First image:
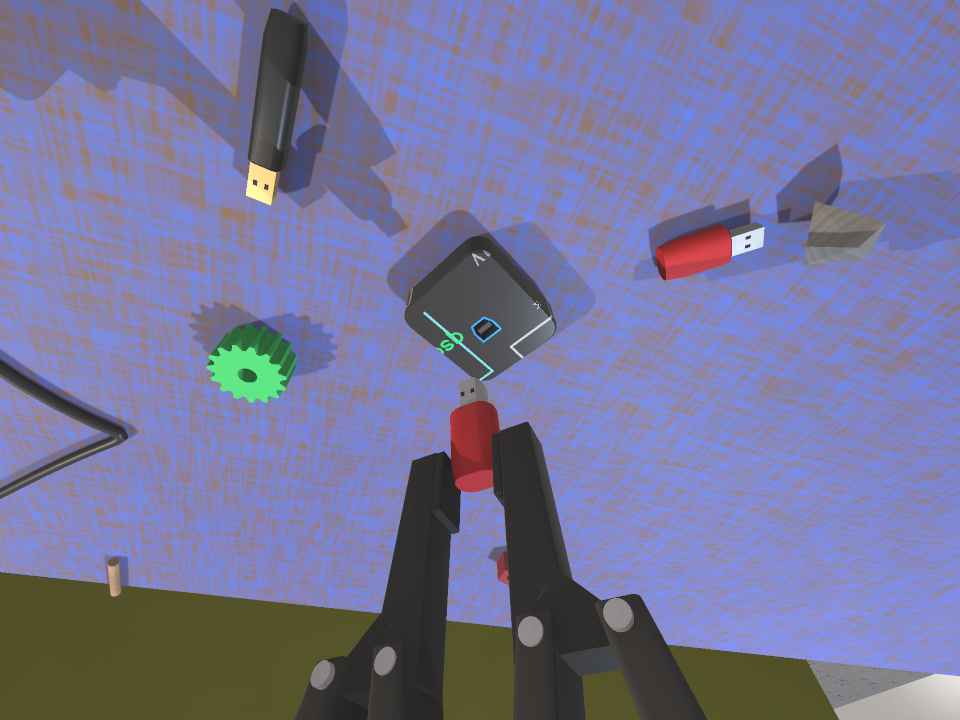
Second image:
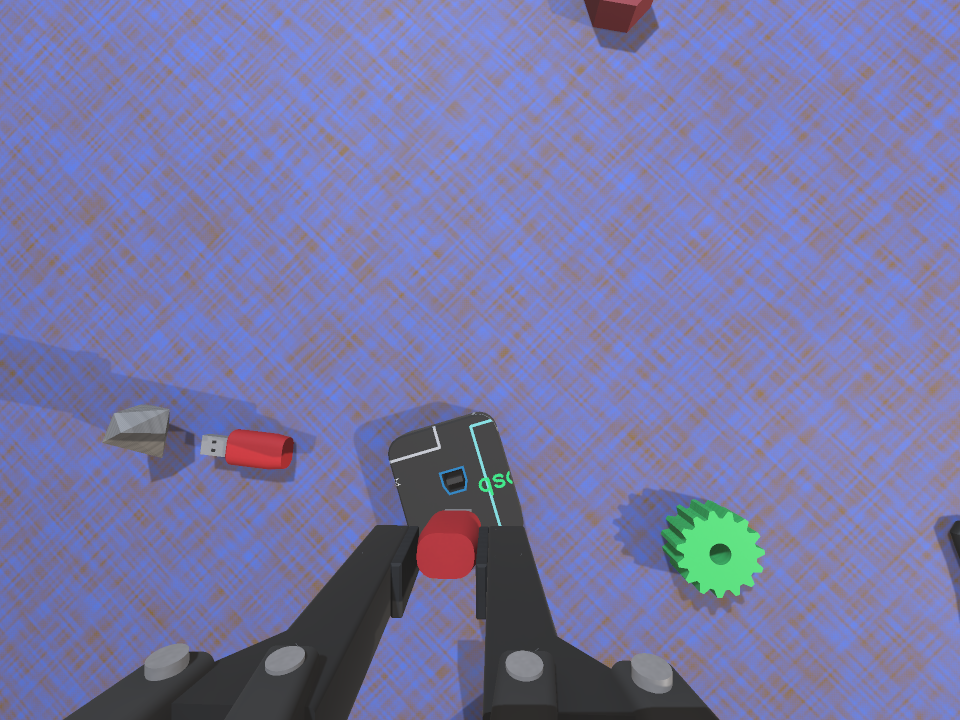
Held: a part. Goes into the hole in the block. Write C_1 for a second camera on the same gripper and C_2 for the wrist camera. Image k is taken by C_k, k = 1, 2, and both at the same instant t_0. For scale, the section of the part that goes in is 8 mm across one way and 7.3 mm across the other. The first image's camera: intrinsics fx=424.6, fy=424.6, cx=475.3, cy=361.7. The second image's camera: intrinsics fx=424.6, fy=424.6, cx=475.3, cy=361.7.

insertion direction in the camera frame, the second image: [0.06, 0.04, 1.00]
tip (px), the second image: (458, 521)
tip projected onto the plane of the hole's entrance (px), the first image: (469, 327)
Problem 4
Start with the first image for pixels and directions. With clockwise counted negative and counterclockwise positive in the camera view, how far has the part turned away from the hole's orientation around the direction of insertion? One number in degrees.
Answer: -16°
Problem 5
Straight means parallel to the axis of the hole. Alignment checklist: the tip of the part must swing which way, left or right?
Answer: right
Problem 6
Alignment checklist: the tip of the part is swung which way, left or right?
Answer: left
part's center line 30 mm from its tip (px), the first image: (477, 463)
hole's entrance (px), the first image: (485, 328)
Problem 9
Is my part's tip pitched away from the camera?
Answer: No.
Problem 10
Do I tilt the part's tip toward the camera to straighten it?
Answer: No.
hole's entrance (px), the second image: (454, 481)
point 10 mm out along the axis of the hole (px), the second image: (451, 487)
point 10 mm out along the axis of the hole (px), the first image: (486, 343)
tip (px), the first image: (471, 385)
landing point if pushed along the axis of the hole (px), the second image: (467, 490)
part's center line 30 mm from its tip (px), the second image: (448, 548)
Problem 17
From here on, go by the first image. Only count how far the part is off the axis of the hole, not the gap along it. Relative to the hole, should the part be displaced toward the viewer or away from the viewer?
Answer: Away from the viewer
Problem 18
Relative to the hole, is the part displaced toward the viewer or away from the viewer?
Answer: Toward the viewer
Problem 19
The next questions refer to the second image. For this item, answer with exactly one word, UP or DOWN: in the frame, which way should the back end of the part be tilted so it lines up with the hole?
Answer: DOWN
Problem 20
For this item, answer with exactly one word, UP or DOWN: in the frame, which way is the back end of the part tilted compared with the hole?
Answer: UP
